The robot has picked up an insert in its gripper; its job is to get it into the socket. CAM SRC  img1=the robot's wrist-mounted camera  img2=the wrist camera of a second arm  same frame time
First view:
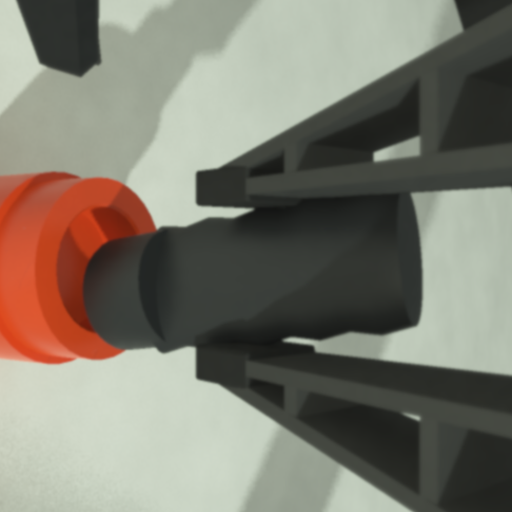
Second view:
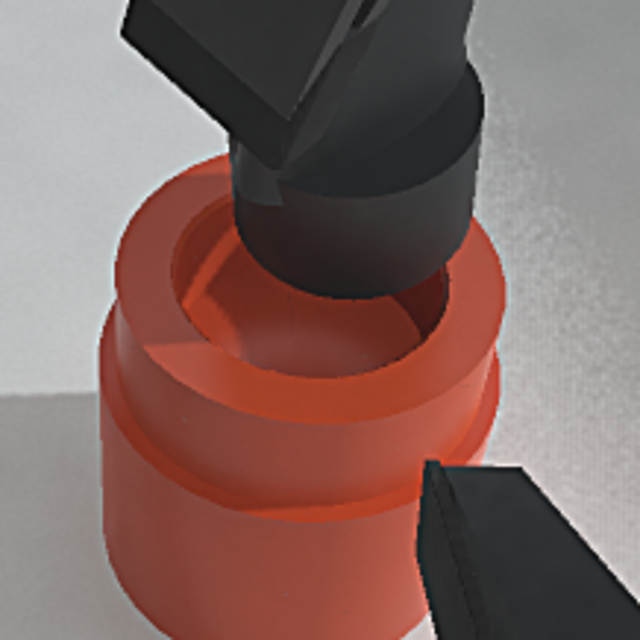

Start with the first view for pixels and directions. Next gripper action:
Swing the insert's tail end 8 degrees toward the bottom of the picture, pivoting on its tip. Shift the insert 6 mm toward the top of the picture. Then guide it straight in.
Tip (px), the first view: [120, 294]
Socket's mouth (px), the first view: [105, 268]
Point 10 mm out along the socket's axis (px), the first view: [139, 269]
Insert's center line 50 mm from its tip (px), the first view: [323, 266]
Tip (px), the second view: [352, 212]
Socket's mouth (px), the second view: [310, 272]
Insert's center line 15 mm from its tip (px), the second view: [353, 105]
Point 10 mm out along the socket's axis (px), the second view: [319, 201]
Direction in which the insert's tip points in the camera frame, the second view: [0.08, 0.55, 0.83]
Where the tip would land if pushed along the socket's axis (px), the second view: [346, 246]
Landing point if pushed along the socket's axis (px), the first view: [103, 294]
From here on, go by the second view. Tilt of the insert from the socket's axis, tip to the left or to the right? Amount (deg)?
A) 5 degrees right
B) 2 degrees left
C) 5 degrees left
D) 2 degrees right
A
